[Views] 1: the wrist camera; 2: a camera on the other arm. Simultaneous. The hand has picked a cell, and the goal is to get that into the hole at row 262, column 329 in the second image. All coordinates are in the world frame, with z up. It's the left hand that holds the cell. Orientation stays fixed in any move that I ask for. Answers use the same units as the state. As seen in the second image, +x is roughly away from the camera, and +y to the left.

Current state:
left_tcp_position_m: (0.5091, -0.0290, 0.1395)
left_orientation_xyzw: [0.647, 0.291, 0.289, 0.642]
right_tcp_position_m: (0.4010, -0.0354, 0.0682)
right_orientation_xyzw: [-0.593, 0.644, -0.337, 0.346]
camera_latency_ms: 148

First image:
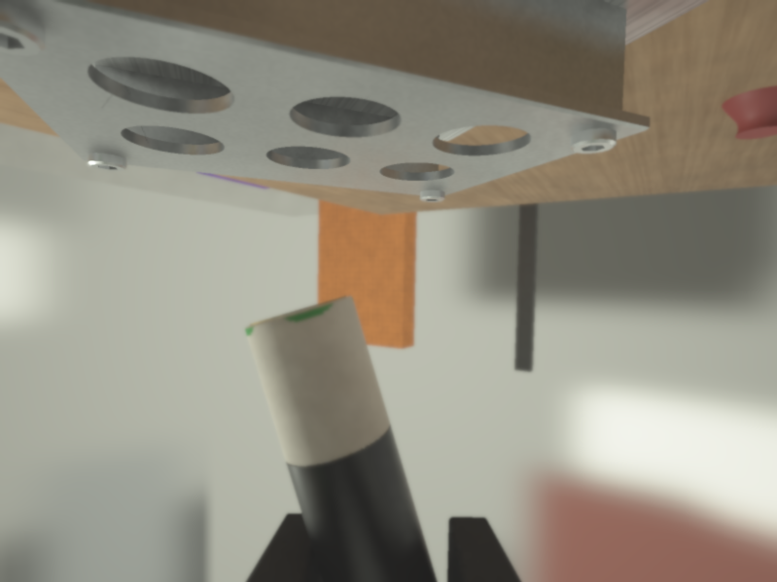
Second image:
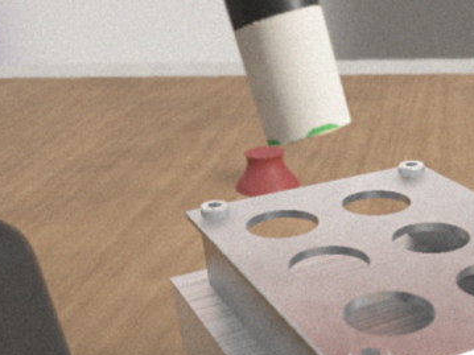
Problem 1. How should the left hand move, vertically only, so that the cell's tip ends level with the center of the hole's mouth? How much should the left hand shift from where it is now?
(0.0000, 0.0000, -0.0276)
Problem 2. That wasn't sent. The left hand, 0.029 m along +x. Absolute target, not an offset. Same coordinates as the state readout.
(0.5381, -0.0290, 0.1395)
